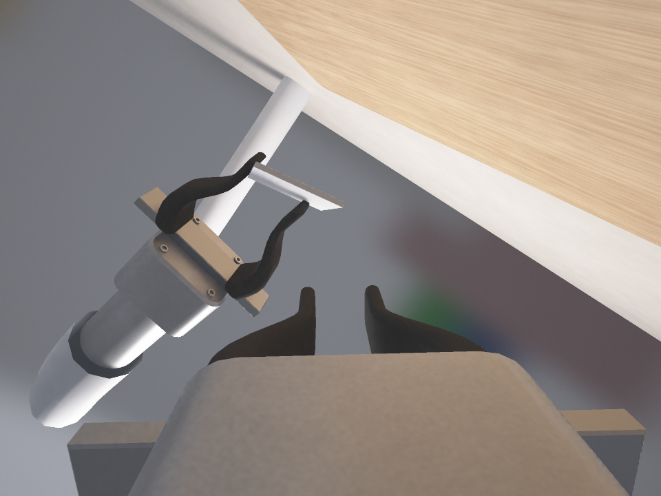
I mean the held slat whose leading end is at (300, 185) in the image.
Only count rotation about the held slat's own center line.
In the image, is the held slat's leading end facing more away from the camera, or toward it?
Toward

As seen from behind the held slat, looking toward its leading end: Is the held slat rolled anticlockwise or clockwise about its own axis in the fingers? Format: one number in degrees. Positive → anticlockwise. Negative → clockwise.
-23
